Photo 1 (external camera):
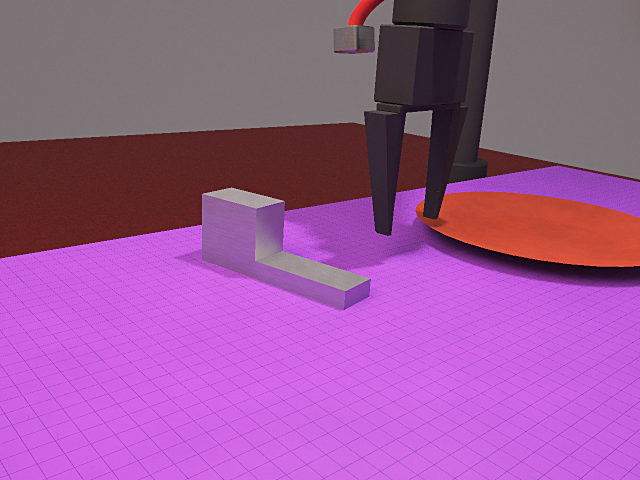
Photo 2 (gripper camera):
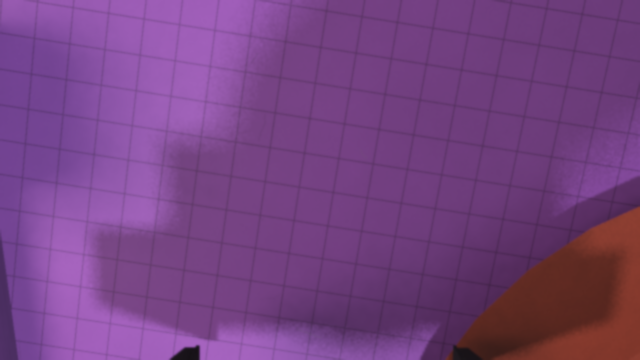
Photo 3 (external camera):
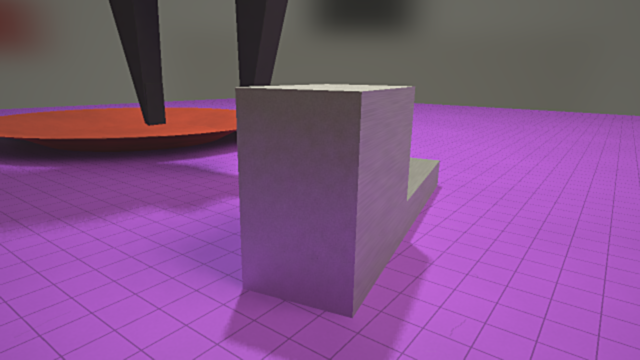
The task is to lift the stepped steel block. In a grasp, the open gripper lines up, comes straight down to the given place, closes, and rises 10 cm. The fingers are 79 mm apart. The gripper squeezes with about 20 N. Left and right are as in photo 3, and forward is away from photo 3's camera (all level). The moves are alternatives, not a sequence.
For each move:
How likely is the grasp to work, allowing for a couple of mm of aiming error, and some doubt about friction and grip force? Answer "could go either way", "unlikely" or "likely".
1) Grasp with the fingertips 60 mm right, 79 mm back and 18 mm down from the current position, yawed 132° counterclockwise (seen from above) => unlikely
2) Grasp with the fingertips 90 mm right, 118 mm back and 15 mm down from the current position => likely
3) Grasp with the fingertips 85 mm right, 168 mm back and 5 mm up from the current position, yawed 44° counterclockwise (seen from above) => unlikely
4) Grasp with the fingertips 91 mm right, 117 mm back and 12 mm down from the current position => likely
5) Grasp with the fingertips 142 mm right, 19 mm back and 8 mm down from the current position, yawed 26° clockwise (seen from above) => unlikely
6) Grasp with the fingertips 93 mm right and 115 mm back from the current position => likely
